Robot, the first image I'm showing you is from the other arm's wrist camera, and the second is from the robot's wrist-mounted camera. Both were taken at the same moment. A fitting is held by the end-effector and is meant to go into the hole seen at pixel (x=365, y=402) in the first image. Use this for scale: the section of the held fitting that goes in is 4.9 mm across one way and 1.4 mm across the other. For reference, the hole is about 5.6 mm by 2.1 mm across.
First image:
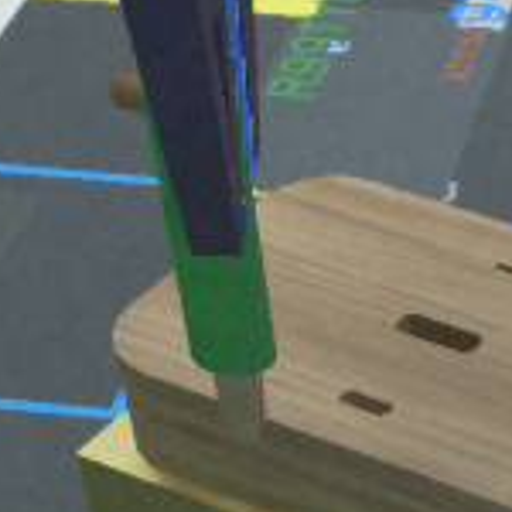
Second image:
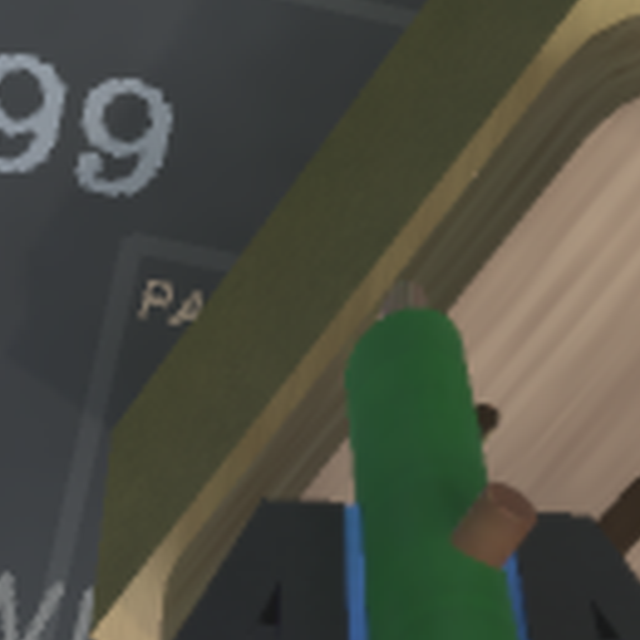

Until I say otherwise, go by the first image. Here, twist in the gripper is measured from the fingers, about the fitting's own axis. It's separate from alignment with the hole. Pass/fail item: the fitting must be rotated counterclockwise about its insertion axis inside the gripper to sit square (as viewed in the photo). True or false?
True
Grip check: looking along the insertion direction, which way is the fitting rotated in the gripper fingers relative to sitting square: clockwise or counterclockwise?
Clockwise
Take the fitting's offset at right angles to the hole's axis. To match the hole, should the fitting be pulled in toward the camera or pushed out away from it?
Pushed out
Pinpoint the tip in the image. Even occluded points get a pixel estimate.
[247, 436]
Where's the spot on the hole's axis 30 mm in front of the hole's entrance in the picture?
[334, 127]
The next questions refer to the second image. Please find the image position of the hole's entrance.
[467, 438]
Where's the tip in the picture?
[394, 294]
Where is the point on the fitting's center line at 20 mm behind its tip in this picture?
[416, 453]
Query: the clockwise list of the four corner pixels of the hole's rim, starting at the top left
[480, 401], [504, 416], [455, 474], [431, 460]
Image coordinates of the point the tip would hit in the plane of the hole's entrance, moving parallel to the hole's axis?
[394, 290]
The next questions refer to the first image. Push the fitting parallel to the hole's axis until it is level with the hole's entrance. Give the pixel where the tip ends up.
[248, 441]
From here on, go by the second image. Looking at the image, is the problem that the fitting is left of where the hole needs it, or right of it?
It's left of it.
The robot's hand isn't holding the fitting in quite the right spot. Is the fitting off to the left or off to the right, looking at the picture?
It's off to the left.
